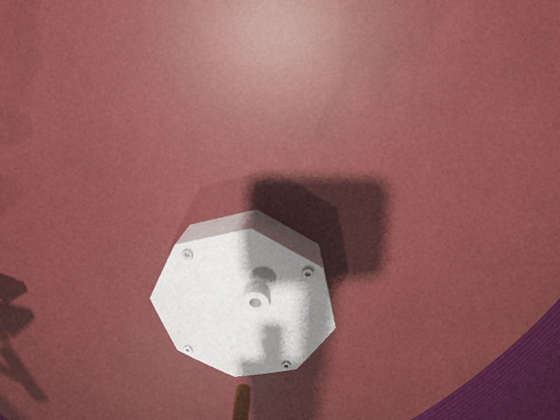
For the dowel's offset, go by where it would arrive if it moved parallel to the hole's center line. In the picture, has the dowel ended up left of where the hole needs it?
No
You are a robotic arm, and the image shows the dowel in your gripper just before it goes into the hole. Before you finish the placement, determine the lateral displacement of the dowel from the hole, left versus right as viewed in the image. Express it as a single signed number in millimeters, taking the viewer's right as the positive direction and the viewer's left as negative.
+1 mm
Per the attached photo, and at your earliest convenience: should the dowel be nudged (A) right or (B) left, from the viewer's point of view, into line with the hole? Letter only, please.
B
